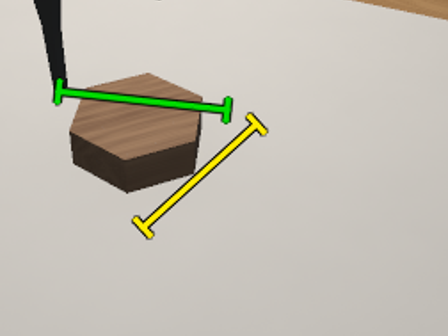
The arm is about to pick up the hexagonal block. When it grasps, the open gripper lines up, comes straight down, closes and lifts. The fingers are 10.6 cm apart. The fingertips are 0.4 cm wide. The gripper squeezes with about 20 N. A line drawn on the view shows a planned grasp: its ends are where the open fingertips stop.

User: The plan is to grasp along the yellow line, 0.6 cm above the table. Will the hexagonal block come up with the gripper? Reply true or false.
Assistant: false
